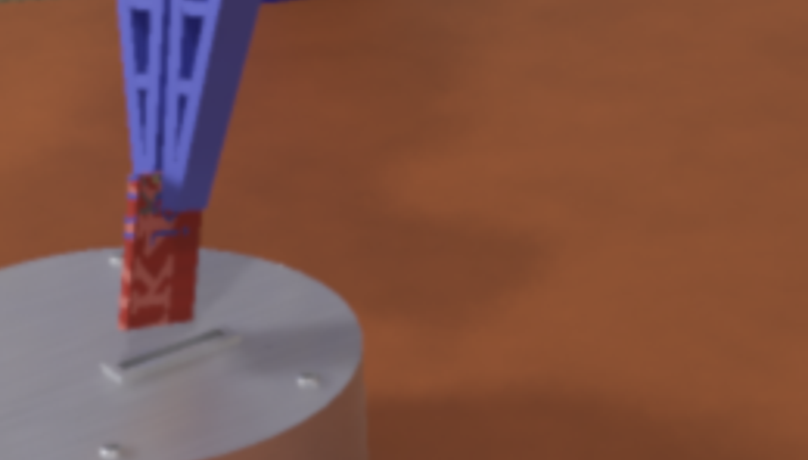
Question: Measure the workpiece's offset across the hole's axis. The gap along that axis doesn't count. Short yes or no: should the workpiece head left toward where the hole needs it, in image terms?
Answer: No
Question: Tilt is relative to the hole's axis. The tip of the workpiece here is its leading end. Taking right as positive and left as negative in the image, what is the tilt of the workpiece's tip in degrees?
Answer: -9°
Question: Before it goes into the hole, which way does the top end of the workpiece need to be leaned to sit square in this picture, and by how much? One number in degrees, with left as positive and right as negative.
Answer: 9°
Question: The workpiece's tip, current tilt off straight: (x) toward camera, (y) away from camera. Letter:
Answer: x
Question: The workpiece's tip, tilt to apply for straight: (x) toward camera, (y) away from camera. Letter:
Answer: y
